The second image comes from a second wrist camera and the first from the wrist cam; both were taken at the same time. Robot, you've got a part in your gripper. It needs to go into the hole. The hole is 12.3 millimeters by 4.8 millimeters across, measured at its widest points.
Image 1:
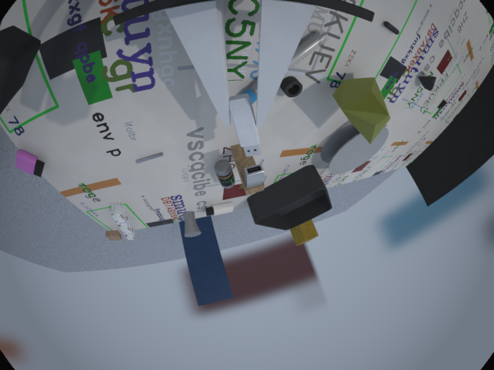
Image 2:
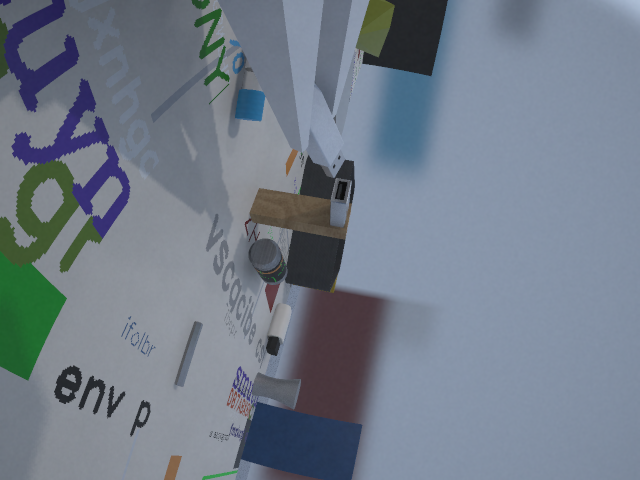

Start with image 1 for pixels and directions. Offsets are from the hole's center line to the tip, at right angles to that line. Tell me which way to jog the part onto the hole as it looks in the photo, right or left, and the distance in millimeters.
Right, 1 millimeter

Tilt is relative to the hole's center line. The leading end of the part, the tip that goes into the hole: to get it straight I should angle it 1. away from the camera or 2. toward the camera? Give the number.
1

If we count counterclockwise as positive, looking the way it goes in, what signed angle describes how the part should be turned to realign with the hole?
19°

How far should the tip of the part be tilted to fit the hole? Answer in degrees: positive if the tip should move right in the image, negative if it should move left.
-13°

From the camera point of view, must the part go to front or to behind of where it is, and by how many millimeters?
To front, 3 mm
